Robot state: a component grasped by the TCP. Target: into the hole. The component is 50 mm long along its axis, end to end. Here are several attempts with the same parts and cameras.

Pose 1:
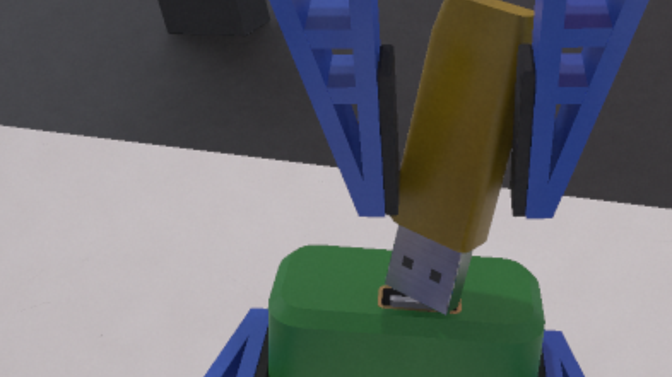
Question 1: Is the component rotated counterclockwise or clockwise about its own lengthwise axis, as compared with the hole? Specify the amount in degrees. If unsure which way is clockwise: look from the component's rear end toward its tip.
Clockwise, 30 degrees
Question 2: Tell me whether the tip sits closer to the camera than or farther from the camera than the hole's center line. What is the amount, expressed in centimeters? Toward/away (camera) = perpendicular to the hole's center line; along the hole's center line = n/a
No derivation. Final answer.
Closer, 0.15 cm
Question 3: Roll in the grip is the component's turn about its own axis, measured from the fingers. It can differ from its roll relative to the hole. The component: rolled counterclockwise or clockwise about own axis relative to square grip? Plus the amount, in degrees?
Clockwise, 29 degrees
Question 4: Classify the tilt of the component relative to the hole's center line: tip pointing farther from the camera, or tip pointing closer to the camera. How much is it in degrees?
Closer, 8 degrees
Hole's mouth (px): [419, 299]
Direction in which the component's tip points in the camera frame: [-0.20, 0.93, 0.30]
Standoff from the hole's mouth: 0.18 cm

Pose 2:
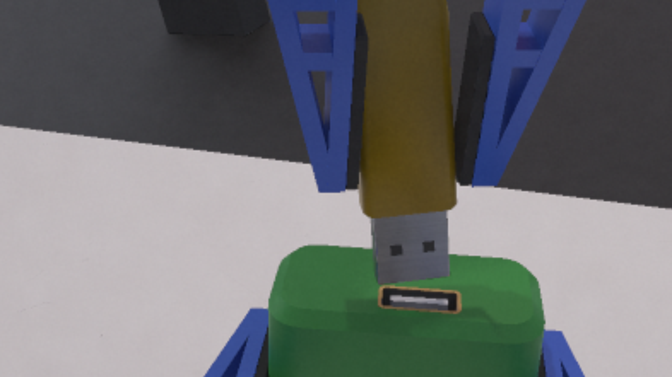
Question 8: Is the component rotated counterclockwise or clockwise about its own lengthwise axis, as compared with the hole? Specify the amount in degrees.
Counterclockwise, 12 degrees
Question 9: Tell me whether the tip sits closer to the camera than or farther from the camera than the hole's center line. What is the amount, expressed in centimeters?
Farther, 0.01 cm
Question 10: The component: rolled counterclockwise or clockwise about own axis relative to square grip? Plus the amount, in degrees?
0 degrees
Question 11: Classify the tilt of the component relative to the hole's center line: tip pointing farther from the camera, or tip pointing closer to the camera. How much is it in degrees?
Closer, 11 degrees
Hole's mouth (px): [419, 299]
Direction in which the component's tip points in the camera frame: [0.06, 0.97, 0.23]
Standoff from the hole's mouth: 0.45 cm

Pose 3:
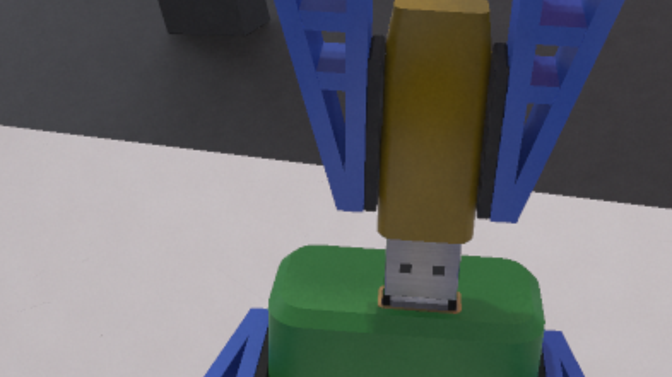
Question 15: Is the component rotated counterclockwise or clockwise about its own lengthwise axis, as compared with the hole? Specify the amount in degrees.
0 degrees
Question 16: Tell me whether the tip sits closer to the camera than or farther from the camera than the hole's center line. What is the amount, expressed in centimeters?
0.00 cm
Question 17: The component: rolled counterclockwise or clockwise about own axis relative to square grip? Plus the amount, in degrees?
0 degrees
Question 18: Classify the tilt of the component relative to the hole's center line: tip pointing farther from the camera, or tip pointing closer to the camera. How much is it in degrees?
0 degrees
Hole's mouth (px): [419, 299]
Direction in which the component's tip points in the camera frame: [-0.04, 0.91, 0.42]
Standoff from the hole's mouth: 0.18 cm

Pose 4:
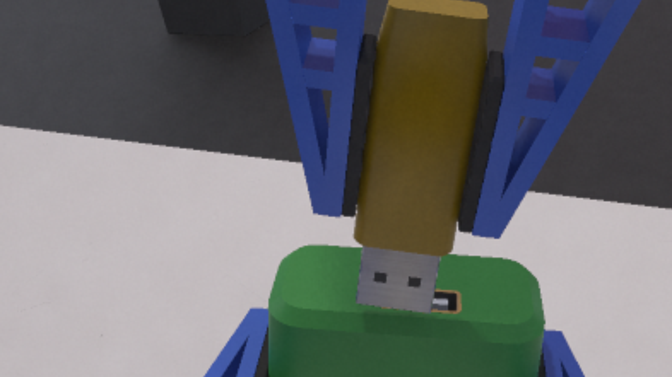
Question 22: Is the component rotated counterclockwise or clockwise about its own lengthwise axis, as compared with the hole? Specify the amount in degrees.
0 degrees
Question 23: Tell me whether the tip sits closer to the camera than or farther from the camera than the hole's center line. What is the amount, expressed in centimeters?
Closer, 0.55 cm
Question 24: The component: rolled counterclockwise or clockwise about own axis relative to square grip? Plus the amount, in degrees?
0 degrees
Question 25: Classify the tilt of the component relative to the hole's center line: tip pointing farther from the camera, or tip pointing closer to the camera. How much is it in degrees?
0 degrees
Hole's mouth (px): [419, 299]
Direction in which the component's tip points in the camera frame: [-0.12, 0.90, 0.42]
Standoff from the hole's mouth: 0.34 cm

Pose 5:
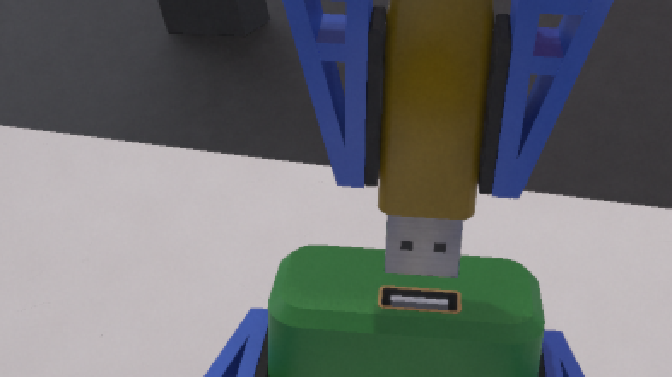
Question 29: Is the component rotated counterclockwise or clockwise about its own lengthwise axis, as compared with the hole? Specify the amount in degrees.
0 degrees
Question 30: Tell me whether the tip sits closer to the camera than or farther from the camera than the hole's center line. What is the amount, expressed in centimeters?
Farther, 0.01 cm
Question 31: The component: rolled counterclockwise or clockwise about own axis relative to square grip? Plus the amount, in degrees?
0 degrees
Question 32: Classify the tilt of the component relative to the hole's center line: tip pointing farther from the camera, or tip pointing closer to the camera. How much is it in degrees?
0 degrees
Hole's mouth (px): [419, 299]
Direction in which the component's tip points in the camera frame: [-0.04, 0.90, 0.42]
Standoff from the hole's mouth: 0.61 cm

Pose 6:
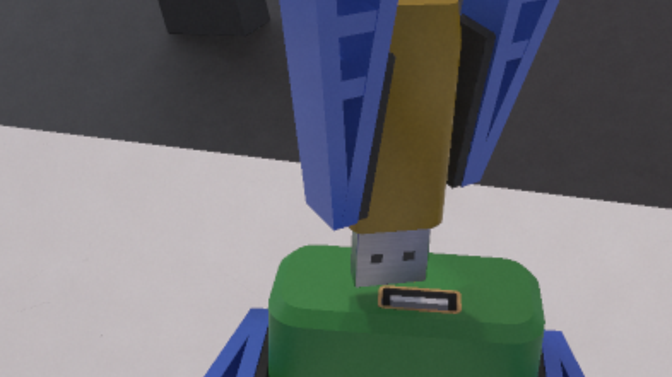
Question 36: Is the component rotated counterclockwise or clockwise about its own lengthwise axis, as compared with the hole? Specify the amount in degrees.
Counterclockwise, 16 degrees
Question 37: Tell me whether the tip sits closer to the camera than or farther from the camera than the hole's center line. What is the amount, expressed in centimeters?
Farther, 0.07 cm
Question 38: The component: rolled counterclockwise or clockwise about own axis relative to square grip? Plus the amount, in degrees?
Clockwise, 26 degrees
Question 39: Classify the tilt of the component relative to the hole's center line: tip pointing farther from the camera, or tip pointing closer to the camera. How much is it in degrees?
Farther, 4 degrees
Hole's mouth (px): [419, 299]
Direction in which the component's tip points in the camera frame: [-0.05, 0.87, 0.48]
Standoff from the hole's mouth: 0.36 cm
